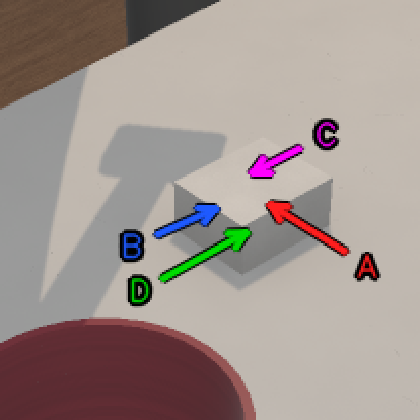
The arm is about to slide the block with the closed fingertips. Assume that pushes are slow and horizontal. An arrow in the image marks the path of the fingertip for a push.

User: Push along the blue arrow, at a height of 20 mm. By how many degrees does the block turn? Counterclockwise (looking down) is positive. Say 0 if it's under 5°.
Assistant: 0
